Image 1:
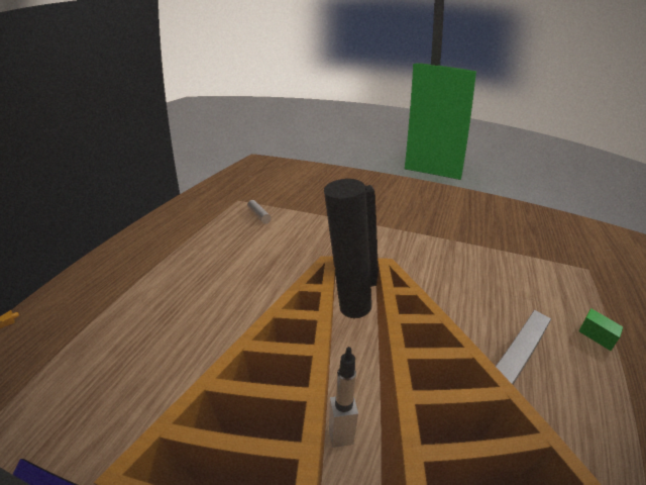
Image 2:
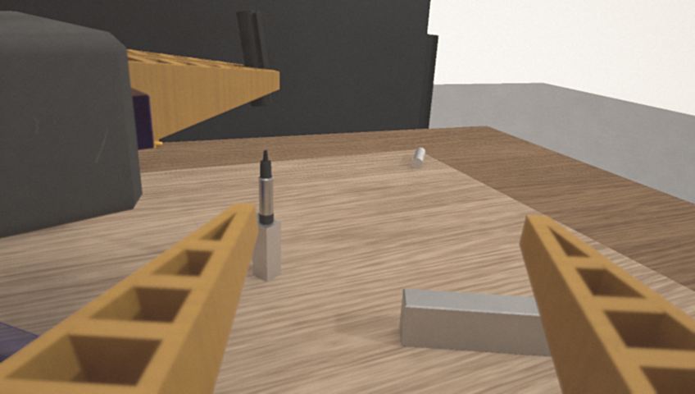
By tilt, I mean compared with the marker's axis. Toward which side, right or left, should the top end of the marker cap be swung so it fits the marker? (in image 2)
right
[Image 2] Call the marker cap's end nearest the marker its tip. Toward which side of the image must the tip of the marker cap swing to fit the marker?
Left
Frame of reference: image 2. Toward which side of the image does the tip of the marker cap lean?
Right
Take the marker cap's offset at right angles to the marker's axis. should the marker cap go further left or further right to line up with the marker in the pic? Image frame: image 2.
further right
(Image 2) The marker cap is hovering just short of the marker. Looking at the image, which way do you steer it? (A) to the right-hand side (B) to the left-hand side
A
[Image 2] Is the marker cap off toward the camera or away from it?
toward
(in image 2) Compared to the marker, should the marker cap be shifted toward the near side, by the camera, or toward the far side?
Toward the far side, 2.5 mm.
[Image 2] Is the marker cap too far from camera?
No
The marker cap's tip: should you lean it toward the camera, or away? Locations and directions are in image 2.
away
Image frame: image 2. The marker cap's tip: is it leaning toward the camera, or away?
toward
